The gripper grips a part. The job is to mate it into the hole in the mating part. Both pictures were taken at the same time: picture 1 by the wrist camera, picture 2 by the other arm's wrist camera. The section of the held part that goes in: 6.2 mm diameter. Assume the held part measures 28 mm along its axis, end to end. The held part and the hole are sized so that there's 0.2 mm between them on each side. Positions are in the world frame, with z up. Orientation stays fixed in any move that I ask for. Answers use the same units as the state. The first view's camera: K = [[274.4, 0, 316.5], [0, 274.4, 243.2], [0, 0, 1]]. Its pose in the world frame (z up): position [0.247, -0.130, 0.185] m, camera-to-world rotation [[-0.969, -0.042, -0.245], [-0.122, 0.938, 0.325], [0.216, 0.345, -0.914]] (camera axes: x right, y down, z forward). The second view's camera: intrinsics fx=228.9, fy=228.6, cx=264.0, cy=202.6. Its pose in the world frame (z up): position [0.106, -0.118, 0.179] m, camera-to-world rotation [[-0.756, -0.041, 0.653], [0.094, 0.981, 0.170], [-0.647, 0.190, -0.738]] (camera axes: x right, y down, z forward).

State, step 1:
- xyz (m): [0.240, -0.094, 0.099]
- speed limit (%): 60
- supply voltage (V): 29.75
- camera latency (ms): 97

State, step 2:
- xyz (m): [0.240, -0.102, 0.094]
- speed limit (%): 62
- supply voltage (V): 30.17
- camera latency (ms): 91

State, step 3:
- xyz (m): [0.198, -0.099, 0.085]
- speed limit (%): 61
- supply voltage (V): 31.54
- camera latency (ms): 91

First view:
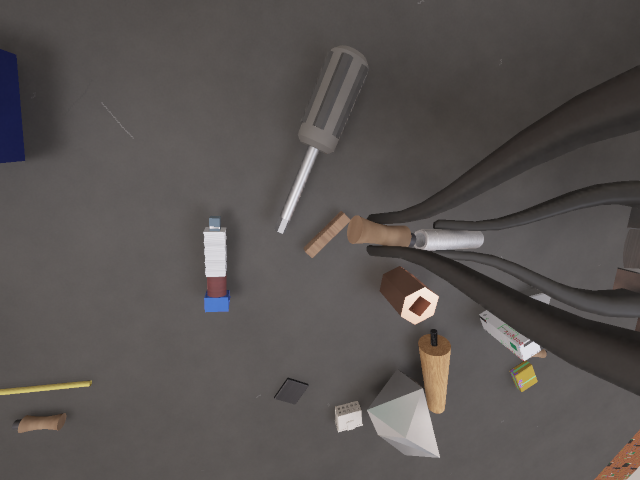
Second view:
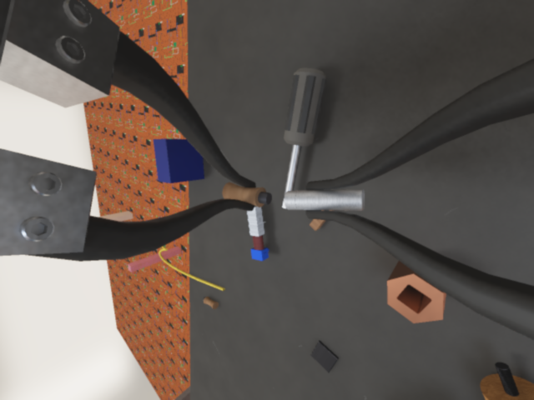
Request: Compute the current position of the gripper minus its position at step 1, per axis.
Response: [-0.042, -0.005, -0.014]
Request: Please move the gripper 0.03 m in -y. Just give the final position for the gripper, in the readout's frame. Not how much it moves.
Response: [0.198, -0.129, 0.085]
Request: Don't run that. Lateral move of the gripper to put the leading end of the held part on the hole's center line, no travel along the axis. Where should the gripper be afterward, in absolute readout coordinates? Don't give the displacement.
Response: [0.199, -0.098, 0.081]
